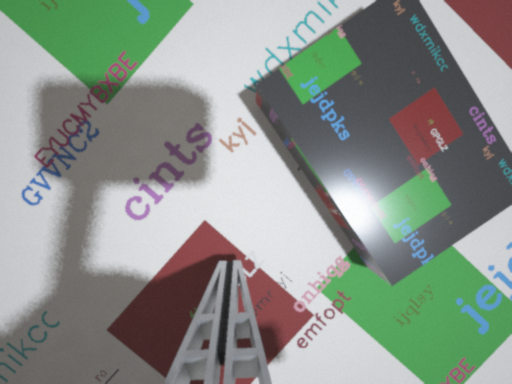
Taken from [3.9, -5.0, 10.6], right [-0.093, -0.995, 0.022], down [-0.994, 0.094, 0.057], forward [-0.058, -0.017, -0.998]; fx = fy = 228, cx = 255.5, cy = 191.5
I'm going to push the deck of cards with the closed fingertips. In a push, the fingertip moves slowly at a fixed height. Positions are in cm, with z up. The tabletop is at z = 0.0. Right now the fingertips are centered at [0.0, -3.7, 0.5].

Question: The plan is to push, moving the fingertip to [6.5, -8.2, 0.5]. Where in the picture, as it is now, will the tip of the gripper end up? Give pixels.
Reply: [317, 114]

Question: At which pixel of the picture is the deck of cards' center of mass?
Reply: [384, 142]

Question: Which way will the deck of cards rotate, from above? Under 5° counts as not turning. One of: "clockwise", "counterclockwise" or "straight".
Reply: clockwise
